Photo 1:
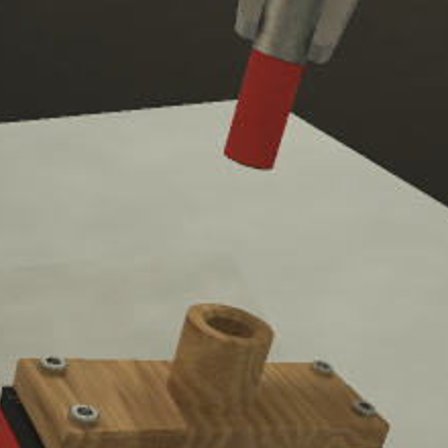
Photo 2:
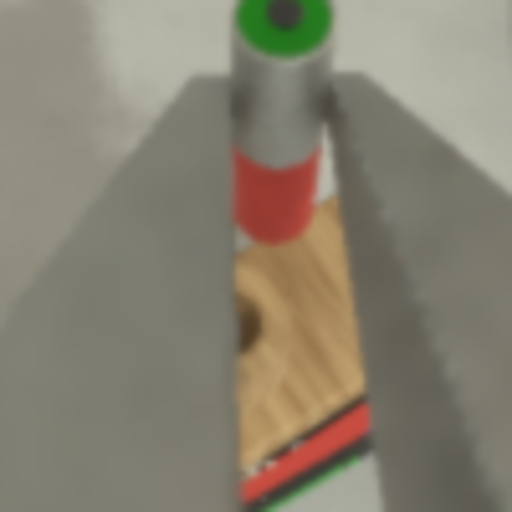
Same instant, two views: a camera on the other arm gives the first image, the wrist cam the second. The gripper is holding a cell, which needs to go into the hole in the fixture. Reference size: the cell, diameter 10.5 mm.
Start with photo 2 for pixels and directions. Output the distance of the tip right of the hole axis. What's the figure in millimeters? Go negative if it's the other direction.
6.2
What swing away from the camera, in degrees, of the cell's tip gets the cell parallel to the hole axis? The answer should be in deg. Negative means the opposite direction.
0
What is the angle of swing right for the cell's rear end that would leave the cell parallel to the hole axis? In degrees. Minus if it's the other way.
0
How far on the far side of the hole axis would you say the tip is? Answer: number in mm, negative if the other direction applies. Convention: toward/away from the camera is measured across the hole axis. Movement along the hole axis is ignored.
2.4
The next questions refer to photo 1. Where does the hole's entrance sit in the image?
(230, 323)
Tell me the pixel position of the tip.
(247, 161)
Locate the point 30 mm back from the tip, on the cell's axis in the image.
(291, 12)
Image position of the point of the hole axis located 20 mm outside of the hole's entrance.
(256, 240)
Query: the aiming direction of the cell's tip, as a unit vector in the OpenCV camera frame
[-0.32, 0.88, 0.36]
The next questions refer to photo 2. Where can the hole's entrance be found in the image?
(225, 321)
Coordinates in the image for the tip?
(272, 208)
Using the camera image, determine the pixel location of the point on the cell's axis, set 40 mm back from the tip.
(283, 38)
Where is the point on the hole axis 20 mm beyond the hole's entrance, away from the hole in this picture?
(224, 272)
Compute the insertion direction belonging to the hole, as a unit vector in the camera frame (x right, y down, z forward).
[-0.03, 0.48, 0.88]
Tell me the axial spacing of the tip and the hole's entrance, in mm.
36.2 mm
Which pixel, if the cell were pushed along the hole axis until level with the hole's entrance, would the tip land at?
(266, 307)
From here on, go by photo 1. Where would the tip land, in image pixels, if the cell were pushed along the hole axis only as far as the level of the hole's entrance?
(202, 318)
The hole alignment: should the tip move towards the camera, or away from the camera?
away
